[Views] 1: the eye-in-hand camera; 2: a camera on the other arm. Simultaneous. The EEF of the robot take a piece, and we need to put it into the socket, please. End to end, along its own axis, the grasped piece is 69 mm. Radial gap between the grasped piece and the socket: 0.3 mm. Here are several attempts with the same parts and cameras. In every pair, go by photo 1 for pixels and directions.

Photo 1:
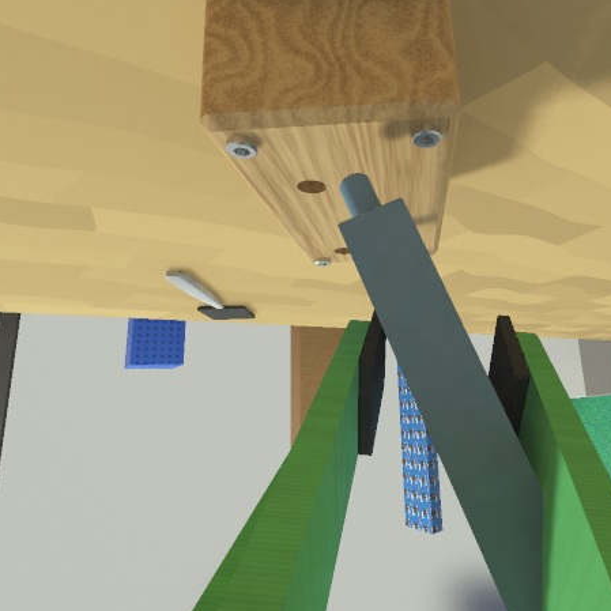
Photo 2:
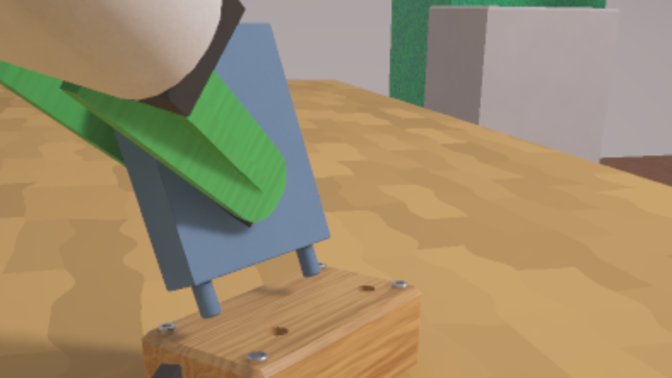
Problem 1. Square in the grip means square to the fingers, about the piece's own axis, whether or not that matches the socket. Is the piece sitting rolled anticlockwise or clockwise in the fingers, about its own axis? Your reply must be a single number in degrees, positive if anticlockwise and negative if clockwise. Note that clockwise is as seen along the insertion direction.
0

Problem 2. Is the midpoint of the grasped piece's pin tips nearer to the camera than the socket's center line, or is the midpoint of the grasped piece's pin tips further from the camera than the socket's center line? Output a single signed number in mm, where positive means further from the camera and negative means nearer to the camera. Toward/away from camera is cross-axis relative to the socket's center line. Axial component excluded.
-14
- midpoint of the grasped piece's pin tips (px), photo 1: (365, 224)
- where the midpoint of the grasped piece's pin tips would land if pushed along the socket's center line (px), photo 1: (364, 199)

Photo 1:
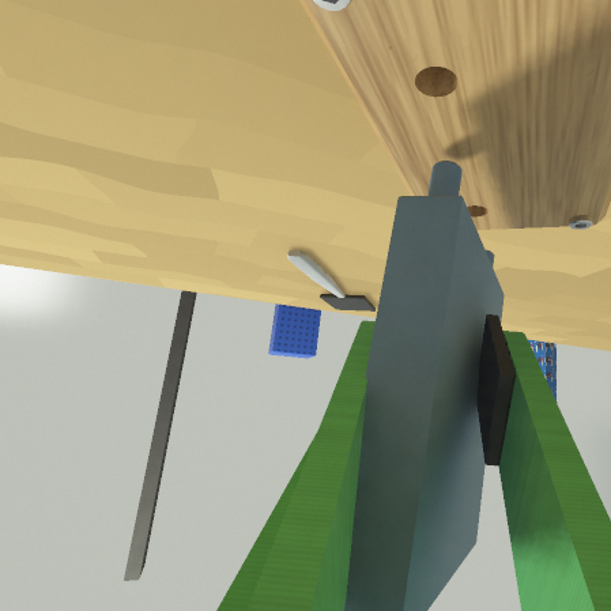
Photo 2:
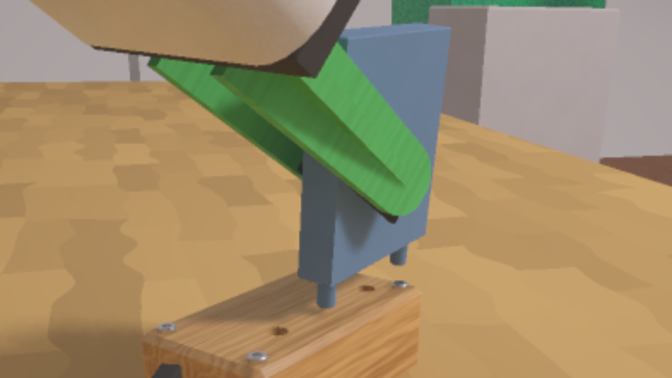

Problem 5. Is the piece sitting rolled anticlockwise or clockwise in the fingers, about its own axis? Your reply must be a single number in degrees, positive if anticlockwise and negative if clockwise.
18

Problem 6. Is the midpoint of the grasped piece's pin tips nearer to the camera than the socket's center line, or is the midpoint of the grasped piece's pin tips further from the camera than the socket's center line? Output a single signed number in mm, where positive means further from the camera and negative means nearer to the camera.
18

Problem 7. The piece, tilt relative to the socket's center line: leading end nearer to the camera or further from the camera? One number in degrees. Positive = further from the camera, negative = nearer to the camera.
1
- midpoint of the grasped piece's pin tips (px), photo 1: (469, 217)
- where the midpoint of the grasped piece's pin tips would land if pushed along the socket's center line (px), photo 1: (470, 207)

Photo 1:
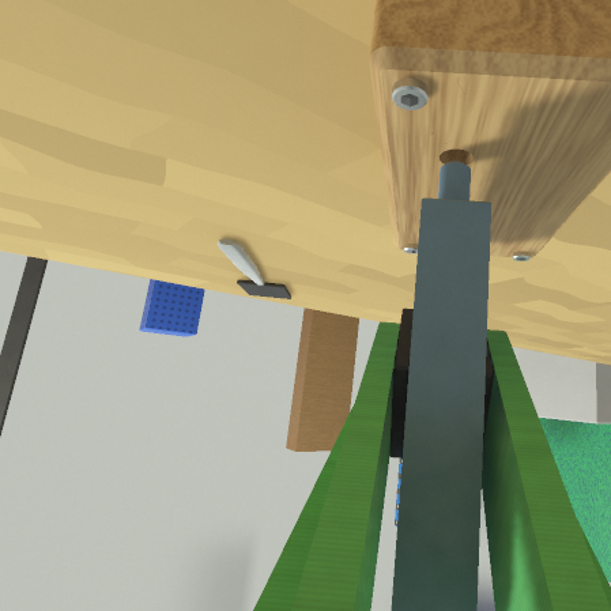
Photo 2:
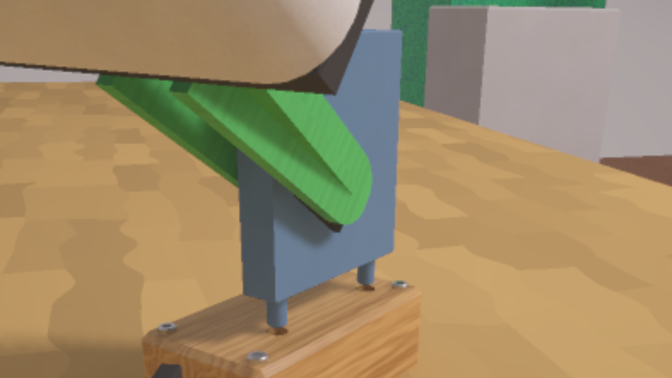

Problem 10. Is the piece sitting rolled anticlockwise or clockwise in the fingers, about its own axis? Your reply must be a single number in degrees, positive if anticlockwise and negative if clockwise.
0

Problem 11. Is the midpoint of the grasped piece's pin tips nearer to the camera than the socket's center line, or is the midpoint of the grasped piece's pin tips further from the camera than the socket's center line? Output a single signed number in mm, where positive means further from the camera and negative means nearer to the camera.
0

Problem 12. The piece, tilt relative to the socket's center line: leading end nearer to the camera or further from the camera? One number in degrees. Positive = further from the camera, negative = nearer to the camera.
0
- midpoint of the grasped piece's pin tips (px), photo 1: (446, 214)
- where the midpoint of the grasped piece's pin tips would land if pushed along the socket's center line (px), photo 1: (447, 207)
